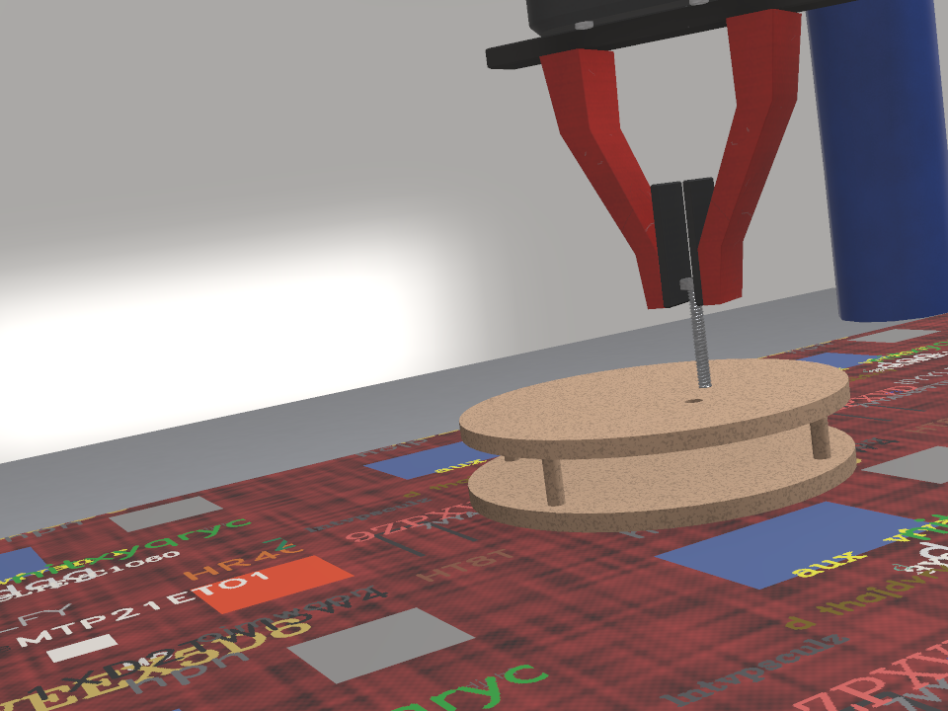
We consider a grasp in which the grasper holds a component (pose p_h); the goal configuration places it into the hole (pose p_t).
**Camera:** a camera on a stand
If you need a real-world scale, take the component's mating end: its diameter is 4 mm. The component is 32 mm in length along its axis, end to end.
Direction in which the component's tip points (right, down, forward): [0.13, 0.98, 0.13]
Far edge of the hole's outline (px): [693, 399]

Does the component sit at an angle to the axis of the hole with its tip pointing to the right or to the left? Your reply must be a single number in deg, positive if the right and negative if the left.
0.0
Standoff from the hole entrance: 4.1 mm

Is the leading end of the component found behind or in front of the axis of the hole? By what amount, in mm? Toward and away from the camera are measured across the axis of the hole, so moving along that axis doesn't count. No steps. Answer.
In front, 2.0 mm

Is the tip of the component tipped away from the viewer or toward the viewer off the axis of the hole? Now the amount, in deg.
0.0°
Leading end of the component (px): [705, 386]
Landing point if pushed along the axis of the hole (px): [706, 400]
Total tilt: 0.0°
